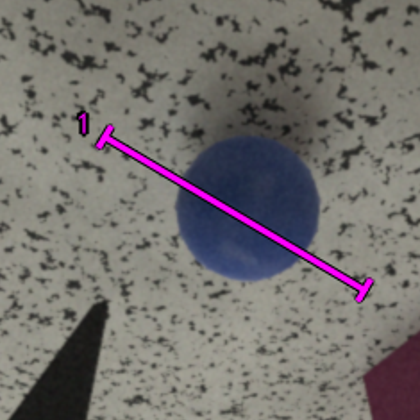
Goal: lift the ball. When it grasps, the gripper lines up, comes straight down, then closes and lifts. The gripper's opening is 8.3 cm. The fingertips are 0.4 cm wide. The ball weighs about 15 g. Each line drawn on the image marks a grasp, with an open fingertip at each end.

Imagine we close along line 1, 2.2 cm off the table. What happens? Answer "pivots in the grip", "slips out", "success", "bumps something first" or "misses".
success
